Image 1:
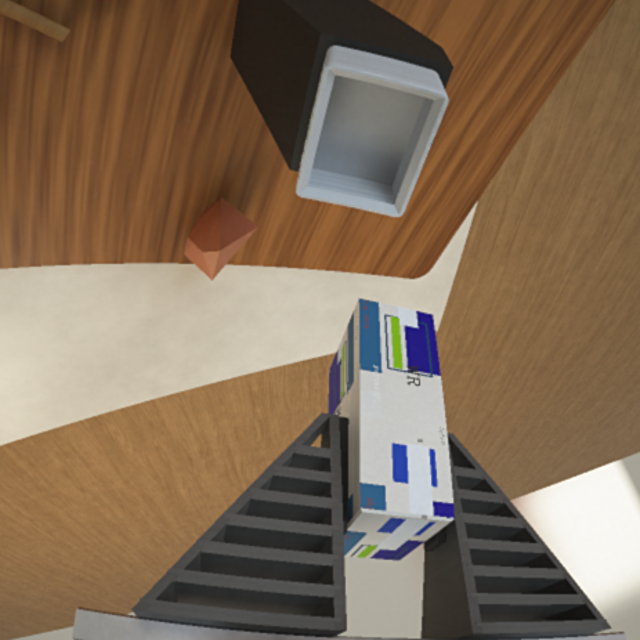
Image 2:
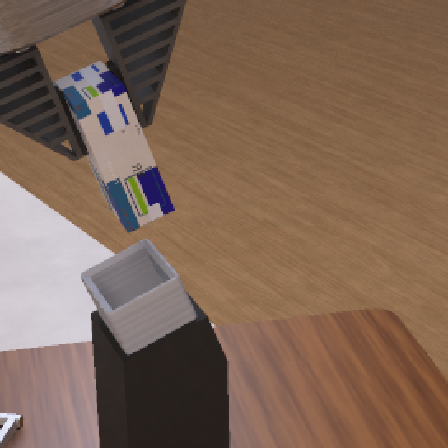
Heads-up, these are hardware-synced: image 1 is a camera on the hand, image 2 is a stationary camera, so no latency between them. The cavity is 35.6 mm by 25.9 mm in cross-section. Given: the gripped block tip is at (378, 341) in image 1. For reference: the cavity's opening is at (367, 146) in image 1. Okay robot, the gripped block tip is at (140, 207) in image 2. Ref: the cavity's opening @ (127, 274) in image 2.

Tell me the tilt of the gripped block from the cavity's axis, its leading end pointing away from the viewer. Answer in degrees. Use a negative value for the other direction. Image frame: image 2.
+1
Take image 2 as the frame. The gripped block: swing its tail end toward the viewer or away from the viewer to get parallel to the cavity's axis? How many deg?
away, 1°
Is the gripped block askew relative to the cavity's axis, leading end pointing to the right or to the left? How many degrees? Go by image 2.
left, 1°
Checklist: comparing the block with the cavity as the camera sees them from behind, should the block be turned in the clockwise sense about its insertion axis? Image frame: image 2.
No
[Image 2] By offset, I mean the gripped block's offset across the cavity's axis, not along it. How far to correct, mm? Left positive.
15.5 mm
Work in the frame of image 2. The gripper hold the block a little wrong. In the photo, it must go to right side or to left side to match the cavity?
Left side
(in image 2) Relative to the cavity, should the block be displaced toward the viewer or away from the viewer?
Away from the viewer
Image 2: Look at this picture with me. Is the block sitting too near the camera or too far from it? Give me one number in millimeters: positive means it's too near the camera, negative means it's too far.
+32.1 mm
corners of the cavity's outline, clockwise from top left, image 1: (335, 77), (435, 102), (394, 208), (307, 189)
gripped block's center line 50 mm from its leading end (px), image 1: (383, 526)
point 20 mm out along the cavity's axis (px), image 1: (368, 181)
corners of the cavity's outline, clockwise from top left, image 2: (87, 273), (142, 243), (170, 276), (112, 308)
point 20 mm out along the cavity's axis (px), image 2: (108, 234)
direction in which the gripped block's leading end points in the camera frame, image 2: [0.31, 0.80, 0.51]
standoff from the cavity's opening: 40.4 mm
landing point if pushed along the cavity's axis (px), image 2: (180, 293)
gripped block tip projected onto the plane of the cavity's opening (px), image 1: (375, 247)
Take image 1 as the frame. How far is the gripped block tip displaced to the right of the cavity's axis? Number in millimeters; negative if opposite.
+1.3
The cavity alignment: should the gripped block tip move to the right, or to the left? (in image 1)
left
